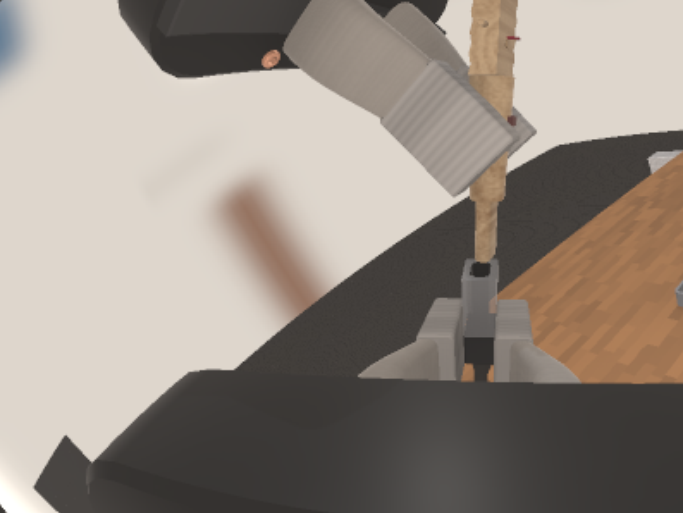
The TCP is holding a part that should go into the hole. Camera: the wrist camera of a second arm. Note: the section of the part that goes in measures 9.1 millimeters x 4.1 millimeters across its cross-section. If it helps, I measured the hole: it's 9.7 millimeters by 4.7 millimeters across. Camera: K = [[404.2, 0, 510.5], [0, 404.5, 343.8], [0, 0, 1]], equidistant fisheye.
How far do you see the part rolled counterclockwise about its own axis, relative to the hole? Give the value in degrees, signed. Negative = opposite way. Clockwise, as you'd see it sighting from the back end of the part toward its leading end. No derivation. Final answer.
-14
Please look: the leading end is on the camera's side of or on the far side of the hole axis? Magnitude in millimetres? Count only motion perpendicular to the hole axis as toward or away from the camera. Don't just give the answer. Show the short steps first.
Leading end at (485, 256), hole at (480, 269)
Gap along the axis ≈ 2.8 mm
Pushed straight in, it lands at (485, 265)
Its miss has a component of 3.3 px away from the camera
Scale that way ≈ 1.5 px/mm
Offset = 3.3 / 1.5 = 2.2 mm
So: far side, 2.2 mm
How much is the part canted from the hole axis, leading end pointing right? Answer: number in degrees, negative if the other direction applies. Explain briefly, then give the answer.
Leading end at (485, 256)
50 mm back along its center line: (492, 63)
If it were straight, that would be at (487, 63)
The difference has a component of 5.2 px right
At about 4.34 px/mm, that's 5.2 / 4.34 = 1.2 mm
Its back end leans asin(1.2 / 50) = 1° that way, so its leading end points left
So: -1
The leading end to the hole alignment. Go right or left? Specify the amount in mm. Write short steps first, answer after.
Leading end at (485, 256), hole at (480, 269)
Gap along the axis ≈ 2.8 mm
Pushed straight in, it lands at (485, 265)
Its miss has a component of 4.9 px right
Scale that way ≈ 3.74 px/mm
Offset = 4.9 / 3.74 = 1.3 mm
So: left, 1.3 mm
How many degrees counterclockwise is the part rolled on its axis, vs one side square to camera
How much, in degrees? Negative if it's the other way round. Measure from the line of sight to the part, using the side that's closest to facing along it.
-17
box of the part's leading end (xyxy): [475, 250, 495, 262]
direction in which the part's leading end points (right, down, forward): [-0.05, 0.82, 0.57]
